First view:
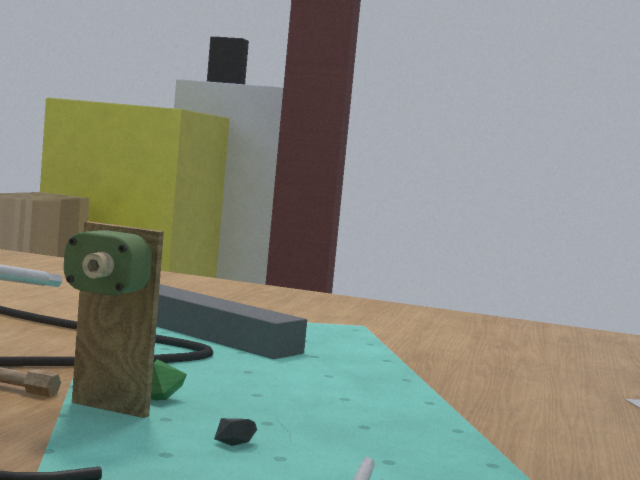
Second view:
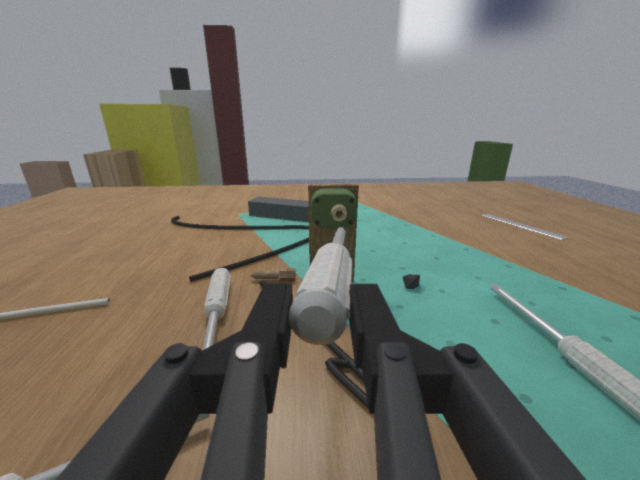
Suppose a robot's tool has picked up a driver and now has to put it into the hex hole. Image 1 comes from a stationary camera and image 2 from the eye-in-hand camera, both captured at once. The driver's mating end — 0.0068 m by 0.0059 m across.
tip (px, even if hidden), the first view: [57, 280]
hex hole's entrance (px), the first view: [93, 265]
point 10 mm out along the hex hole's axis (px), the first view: [81, 267]
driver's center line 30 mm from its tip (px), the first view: [12, 274]
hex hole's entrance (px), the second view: [339, 214]
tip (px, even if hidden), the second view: [341, 231]
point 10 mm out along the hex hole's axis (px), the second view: [340, 217]
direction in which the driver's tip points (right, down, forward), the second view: [0.11, -0.21, 0.97]
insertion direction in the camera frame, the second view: [0.00, -0.39, 0.92]
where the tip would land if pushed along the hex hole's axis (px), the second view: [338, 219]
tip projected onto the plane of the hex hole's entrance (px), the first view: [92, 274]
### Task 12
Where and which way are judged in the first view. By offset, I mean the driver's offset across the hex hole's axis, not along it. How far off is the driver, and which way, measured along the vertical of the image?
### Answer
4.4 mm toward the bottom
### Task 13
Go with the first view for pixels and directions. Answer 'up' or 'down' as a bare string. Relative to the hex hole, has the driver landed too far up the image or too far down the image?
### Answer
down
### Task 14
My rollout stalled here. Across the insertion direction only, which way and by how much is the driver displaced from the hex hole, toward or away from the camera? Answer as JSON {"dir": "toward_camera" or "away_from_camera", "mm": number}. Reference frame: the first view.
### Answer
{"dir": "away_from_camera", "mm": 1.5}
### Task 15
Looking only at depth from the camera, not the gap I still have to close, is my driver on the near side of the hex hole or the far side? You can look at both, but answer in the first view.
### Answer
It's on the far side.
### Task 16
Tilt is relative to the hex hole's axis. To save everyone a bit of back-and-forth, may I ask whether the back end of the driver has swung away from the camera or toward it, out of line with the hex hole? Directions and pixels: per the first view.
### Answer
Away
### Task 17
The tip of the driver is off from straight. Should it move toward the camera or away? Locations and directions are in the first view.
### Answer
away
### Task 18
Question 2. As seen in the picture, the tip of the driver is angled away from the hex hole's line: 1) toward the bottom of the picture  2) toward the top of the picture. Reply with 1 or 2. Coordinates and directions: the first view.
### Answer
1
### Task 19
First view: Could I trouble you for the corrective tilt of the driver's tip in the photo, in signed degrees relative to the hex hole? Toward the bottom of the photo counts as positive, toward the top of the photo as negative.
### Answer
-12°
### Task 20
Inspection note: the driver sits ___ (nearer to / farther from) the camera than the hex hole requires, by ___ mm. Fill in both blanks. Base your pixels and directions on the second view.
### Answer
Farther from, 4.5 mm
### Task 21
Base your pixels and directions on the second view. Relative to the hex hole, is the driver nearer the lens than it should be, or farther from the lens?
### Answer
Farther
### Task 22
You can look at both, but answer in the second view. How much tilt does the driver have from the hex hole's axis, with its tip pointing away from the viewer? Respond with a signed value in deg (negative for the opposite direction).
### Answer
+12
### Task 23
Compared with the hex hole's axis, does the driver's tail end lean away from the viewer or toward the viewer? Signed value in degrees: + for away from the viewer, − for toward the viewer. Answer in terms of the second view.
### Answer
-12
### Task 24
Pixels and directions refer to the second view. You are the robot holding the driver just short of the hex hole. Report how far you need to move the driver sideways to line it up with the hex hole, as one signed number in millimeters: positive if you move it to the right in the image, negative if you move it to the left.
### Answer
+1.2 mm
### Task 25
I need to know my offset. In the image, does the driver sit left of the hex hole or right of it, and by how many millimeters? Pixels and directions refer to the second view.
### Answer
Left of it, 1.2 mm
